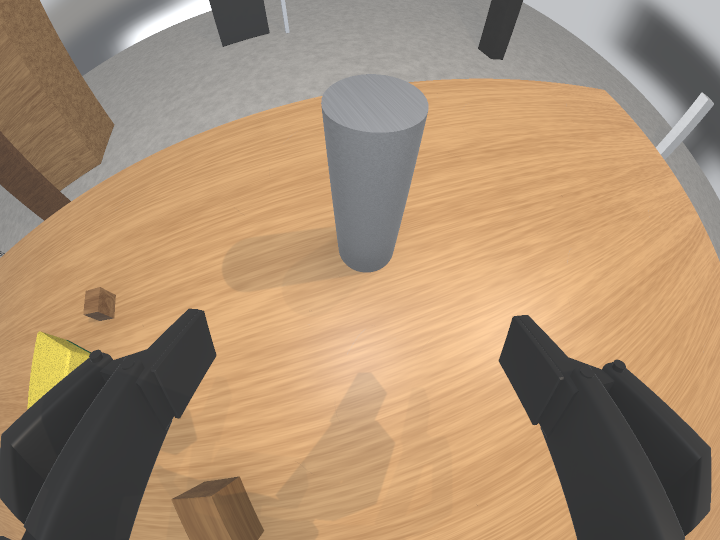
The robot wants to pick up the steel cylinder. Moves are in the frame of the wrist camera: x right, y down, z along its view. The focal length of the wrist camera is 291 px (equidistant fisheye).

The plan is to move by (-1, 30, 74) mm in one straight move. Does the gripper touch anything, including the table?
Yes
